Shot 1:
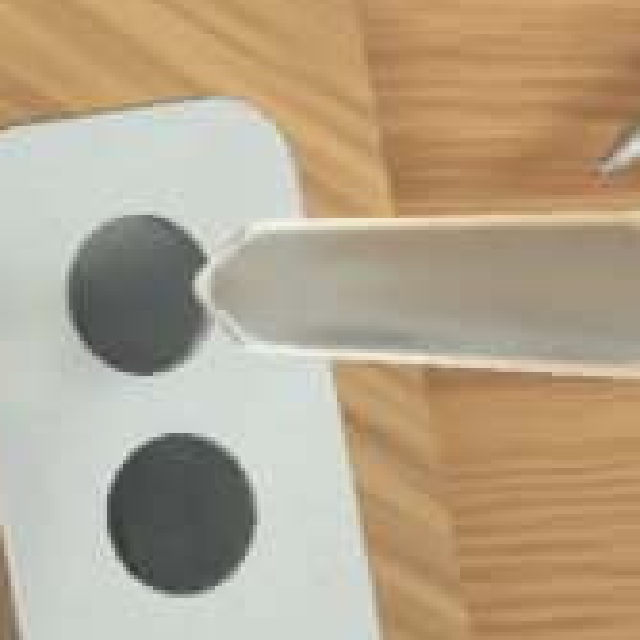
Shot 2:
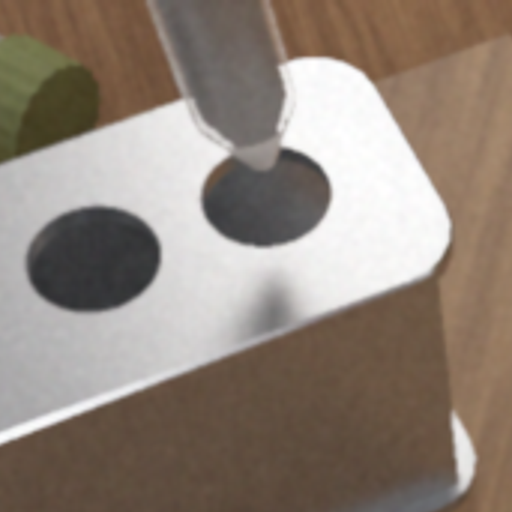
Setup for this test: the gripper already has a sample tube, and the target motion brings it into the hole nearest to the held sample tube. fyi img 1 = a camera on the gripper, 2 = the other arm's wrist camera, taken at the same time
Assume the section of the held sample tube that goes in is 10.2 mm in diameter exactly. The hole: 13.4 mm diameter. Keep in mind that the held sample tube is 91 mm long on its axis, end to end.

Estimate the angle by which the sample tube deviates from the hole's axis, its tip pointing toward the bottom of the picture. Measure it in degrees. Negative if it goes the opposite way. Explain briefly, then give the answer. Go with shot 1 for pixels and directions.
Tip at (207, 285)
30 mm back along its center line: (427, 290)
If it were straight, that would be at (390, 250)
The difference has a component of 47.0 px toward the bottom of the picture
At about 14.5 px/mm, that's 47.0 / 14.5 = 3.2 mm
Its rear end leans asin(3.2 / 30) = 6° that way, so its tip points toward the top of the picture
Final answer: -6
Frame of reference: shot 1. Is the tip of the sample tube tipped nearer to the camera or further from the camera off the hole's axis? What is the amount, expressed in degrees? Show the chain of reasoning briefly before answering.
If it were straight, the sample tube would be seen about 25° from end-on
It's seen about 30° from end-on
Its rear end leans 30 - 25 = 5° further from the camera, so its tip points nearer to the camera
Final answer: 5° nearer
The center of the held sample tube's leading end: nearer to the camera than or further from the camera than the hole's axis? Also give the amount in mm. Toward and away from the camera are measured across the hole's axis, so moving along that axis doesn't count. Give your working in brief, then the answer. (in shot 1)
Shot 1: tip at (207, 285), hole at (142, 294)
Shot 2: tip at (262, 159), hole at (266, 195)
Let g be the gap along the axis, d the offset away from shot 1's camera, and s the offset downward in shot 1
s ≈ 0.4 mm
In shot 1 it looks 5.2 mm out along the axis: 0.4 g + 0.92 d = 5.2
In shot 2 it looks 3.4 mm out along the axis: 0.66 g - 0.72 d - 0.2 s = 3.4
Solving: g = 7.8 mm, d = 2.3 mm
Final answer: 2.3 mm further
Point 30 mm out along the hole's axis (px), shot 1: (307, 261)
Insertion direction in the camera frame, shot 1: [-0.29, 0.09, 0.95]
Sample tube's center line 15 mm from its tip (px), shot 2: (229, 62)
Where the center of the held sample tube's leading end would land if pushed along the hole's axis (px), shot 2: (273, 213)
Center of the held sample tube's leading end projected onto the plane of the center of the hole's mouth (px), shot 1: (168, 293)
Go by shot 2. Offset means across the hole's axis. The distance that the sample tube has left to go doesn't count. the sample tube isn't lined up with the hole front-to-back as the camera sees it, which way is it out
forward, toward the camera
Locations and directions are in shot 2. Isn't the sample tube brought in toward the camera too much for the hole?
Yes
